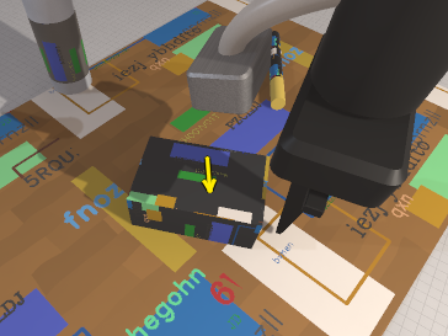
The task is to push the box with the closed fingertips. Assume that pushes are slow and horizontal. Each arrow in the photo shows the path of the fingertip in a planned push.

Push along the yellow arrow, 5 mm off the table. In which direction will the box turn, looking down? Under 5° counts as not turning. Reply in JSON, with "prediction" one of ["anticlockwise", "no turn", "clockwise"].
{"prediction": "clockwise"}
